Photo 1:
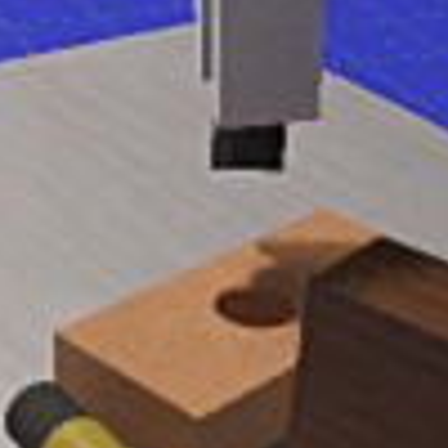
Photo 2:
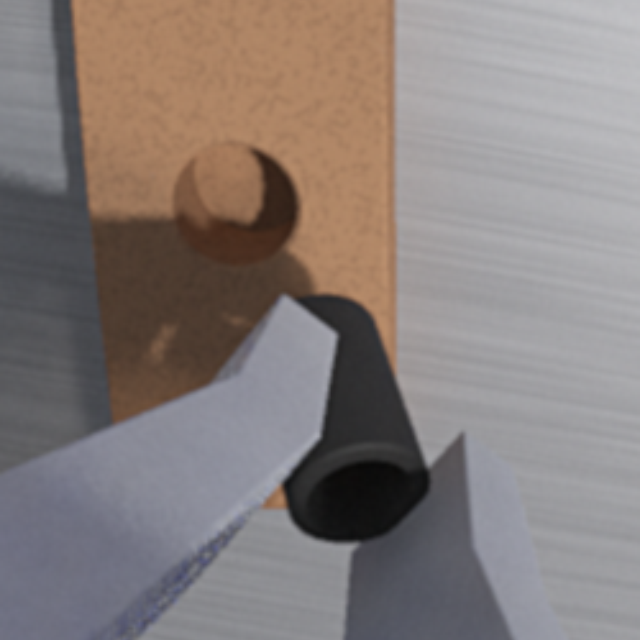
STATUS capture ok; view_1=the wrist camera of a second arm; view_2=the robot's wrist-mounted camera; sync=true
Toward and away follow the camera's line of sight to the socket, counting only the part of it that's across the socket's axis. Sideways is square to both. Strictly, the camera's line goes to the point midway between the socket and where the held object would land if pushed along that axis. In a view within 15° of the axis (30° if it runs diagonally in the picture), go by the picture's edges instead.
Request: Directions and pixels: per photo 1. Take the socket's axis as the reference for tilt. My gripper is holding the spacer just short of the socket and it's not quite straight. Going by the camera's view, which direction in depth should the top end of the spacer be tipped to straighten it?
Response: Toward the camera

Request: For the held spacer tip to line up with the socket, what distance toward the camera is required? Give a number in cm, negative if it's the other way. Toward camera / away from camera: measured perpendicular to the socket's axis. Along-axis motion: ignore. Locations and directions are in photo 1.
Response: +1.57

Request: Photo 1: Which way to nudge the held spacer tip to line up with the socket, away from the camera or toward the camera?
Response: toward

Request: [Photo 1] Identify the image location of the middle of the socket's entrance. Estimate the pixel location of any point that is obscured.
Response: [256, 305]

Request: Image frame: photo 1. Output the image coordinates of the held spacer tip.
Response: [247, 170]

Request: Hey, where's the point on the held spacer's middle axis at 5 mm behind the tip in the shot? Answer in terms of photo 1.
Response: [248, 146]

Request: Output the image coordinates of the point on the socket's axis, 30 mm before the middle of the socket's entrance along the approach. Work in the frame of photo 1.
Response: [270, 173]

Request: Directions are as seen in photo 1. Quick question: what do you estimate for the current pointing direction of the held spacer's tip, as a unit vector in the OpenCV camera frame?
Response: [-0.03, 0.98, 0.21]

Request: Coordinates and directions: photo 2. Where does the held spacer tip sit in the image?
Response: [314, 345]

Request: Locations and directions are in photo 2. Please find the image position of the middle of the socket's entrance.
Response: [233, 207]

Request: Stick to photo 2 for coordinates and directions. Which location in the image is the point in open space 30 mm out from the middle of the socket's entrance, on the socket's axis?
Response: [182, 293]

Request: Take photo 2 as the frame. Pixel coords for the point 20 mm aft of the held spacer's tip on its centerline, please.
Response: [351, 466]

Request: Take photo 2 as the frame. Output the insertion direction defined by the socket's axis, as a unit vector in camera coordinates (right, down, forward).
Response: [0.06, -0.48, 0.88]

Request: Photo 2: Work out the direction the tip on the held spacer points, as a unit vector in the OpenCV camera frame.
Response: [-0.24, -0.70, 0.67]

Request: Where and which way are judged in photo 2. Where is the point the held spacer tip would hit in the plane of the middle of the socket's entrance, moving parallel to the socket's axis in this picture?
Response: [336, 274]

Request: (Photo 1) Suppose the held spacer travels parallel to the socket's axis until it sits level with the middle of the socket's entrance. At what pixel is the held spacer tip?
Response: [237, 267]
